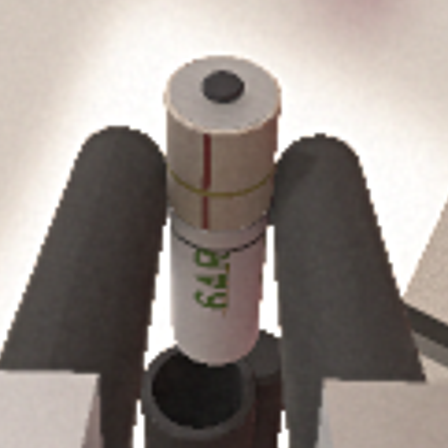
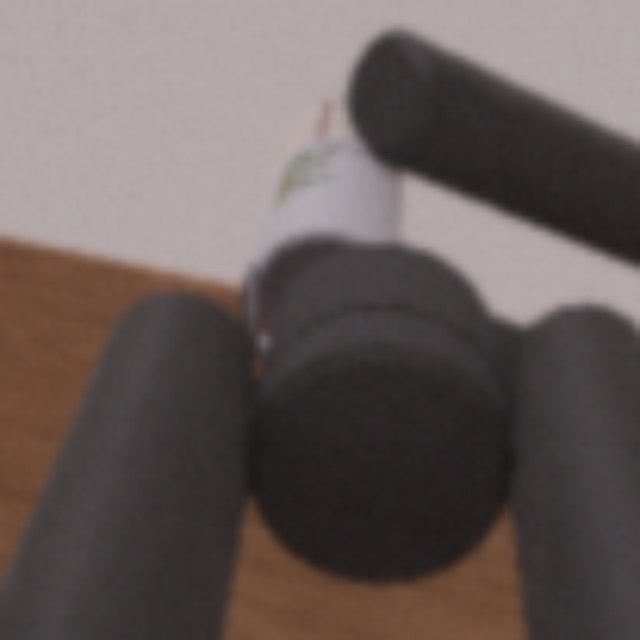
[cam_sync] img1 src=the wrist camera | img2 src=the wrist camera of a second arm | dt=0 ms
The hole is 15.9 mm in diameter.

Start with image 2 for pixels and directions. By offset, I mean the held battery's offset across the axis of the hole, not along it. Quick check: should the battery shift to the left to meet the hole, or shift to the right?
It should shift to the right.
